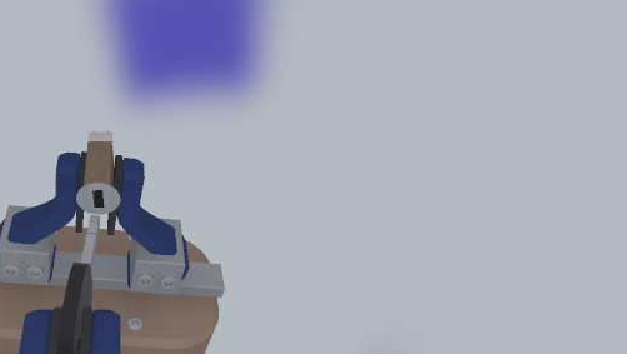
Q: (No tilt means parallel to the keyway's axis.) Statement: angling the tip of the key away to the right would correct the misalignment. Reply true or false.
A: false
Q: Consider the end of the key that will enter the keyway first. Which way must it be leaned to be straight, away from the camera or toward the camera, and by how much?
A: Away from the camera, 10°
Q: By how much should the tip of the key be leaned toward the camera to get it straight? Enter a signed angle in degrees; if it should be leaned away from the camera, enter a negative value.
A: -10°
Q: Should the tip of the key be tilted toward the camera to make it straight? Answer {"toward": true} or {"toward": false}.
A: {"toward": false}
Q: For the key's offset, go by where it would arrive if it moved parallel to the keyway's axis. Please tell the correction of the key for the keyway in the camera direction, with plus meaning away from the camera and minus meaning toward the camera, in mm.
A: -4.7 mm
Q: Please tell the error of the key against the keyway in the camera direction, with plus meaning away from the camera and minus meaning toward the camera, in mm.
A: +4.7 mm
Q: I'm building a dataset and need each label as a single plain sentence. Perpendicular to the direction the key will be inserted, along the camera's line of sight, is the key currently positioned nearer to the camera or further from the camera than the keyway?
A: It is positioned further from the camera.
